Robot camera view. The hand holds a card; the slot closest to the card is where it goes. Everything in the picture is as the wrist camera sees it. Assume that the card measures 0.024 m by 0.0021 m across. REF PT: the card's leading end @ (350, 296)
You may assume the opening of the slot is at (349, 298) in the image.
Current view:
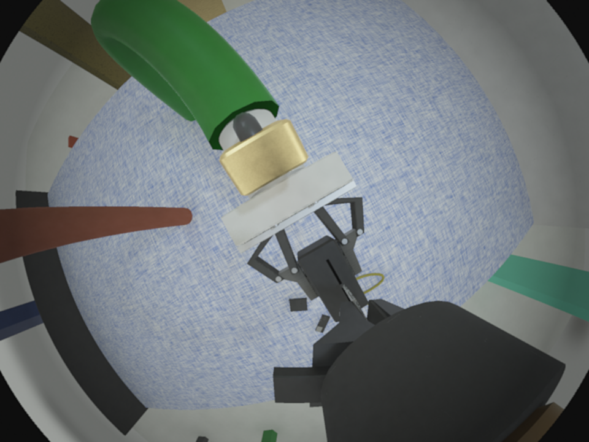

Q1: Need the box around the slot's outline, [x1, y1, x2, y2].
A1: [341, 286, 356, 309]
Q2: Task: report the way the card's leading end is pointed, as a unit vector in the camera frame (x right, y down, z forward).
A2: [0.00, 0.00, 1.00]
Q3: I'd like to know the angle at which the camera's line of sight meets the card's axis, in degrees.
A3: 27
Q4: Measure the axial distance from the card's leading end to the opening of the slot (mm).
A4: 10
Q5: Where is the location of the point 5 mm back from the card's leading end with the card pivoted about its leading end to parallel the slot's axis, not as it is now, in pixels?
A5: (352, 299)
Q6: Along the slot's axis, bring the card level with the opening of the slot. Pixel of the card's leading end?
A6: (347, 292)
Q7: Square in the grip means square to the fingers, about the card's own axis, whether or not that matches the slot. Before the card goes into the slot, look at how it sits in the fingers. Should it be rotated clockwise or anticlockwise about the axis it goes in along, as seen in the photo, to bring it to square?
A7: It should be rotated clockwise.
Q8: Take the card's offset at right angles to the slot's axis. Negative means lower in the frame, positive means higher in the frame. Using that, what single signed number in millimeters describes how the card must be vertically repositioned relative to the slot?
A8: -6 mm
